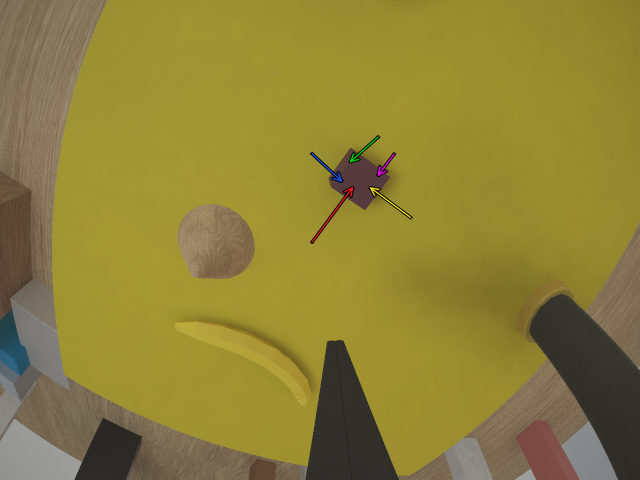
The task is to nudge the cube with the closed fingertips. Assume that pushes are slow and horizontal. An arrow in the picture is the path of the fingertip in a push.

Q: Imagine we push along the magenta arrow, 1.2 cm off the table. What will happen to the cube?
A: It slides, and turns clockwise by about 20° (seen from above).
